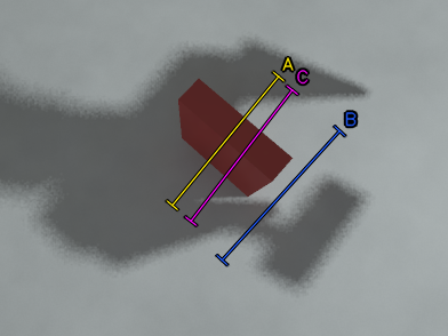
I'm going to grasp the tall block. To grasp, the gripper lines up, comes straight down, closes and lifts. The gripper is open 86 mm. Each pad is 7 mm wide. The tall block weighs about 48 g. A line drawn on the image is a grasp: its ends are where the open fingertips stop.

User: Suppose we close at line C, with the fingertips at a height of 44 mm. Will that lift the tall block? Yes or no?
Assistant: Yes
